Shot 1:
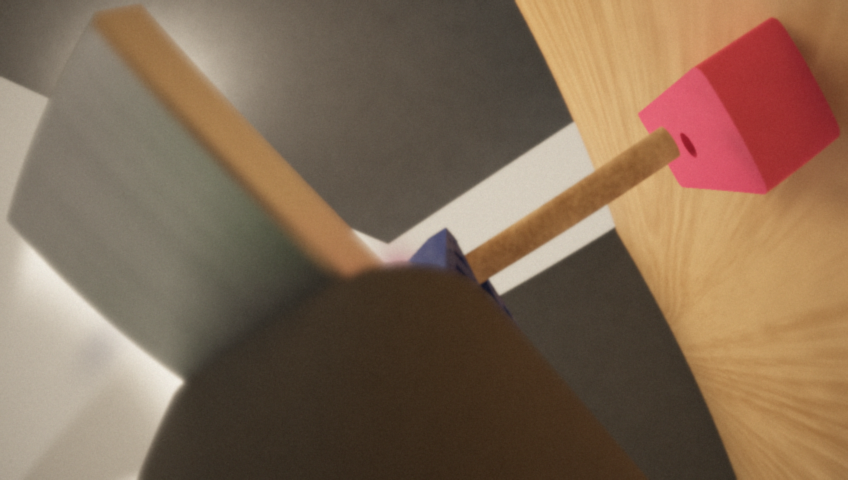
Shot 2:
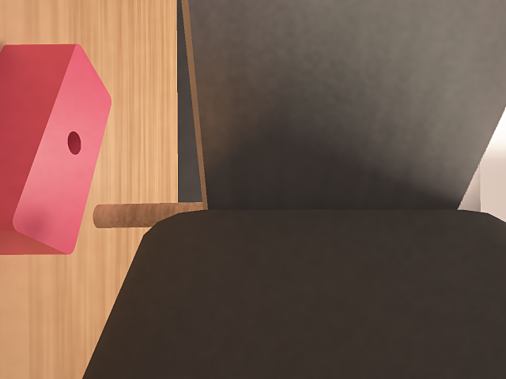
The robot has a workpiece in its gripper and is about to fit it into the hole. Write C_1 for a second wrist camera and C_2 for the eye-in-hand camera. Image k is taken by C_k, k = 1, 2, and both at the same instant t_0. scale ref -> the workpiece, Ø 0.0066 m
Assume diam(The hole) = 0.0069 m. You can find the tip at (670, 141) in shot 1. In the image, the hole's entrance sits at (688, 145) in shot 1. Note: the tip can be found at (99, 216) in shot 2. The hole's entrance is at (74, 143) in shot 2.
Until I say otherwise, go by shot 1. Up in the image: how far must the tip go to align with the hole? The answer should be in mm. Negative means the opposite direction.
-2.7

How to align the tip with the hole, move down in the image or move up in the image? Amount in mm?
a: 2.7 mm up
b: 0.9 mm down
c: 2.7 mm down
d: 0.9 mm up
c

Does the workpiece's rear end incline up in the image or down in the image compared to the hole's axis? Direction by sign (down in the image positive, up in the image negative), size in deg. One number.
1

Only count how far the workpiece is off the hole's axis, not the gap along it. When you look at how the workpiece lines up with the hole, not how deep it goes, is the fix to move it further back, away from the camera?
Yes

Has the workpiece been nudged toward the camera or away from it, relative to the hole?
Toward it

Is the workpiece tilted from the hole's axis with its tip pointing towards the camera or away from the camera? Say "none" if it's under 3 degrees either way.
none
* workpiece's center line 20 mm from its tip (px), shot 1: (584, 198)
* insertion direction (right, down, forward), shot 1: [0.79, -0.51, -0.34]
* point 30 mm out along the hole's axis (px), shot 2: (176, 142)
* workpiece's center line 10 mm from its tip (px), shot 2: (135, 215)
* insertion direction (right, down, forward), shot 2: [-1.00, 0.01, 0.00]
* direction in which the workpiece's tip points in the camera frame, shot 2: [-1.00, 0.02, 0.01]
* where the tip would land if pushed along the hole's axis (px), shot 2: (63, 216)
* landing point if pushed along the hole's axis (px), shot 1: (708, 116)
